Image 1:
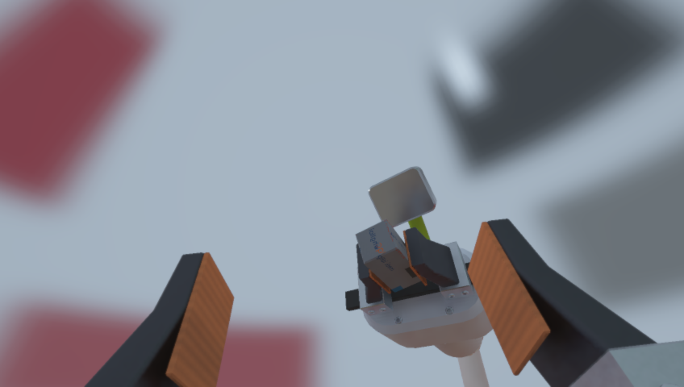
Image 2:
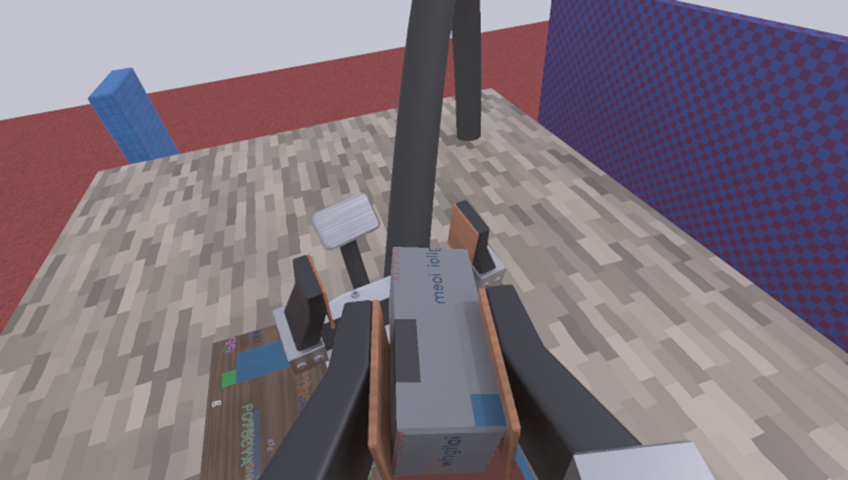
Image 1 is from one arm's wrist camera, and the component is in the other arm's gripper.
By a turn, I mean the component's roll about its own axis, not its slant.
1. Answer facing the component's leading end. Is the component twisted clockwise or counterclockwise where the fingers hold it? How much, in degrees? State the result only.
counterclockwise, 11°

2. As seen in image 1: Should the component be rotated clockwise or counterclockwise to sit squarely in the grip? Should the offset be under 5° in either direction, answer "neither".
clockwise

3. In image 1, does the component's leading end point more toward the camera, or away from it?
toward

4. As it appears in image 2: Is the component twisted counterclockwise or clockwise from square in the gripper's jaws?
clockwise

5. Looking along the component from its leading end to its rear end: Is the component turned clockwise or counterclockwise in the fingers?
counterclockwise
